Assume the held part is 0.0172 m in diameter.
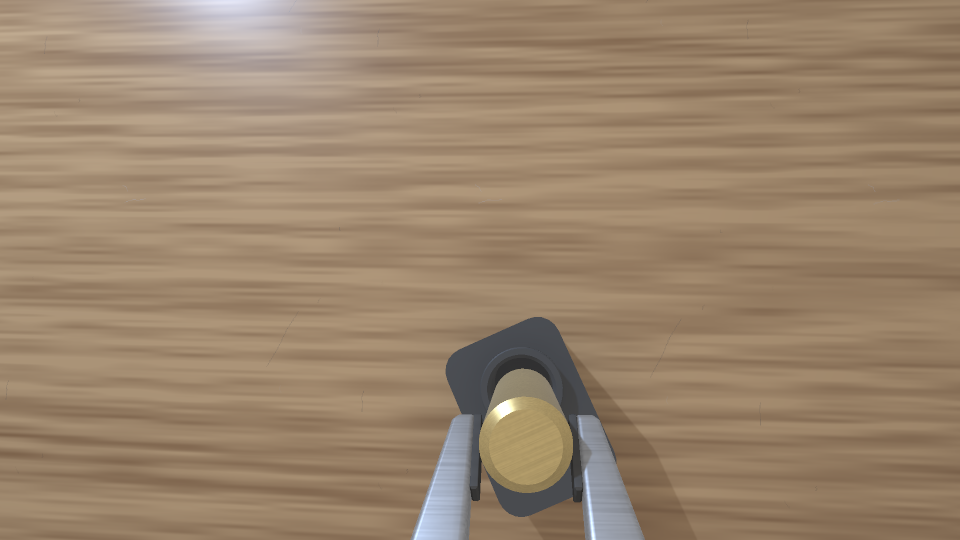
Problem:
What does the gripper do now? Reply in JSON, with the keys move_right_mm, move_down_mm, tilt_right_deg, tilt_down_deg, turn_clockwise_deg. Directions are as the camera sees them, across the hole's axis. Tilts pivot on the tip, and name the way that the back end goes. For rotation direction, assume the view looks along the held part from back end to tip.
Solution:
{"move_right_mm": -0.7, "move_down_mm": 0.1, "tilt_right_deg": -1, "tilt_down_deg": -1, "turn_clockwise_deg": 0}
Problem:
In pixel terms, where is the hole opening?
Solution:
[521, 389]
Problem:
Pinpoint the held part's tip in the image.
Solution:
[523, 398]
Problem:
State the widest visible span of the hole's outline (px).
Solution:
64
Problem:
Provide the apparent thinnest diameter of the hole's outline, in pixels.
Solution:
62
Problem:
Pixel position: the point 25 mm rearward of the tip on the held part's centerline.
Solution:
[524, 412]
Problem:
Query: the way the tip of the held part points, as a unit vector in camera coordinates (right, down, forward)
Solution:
[0.07, 0.09, 0.99]
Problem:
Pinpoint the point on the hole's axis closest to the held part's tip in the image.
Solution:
[521, 398]
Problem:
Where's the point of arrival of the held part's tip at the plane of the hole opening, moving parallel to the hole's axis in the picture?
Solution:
[523, 389]
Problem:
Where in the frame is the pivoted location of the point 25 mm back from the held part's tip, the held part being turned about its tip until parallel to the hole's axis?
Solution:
[523, 409]
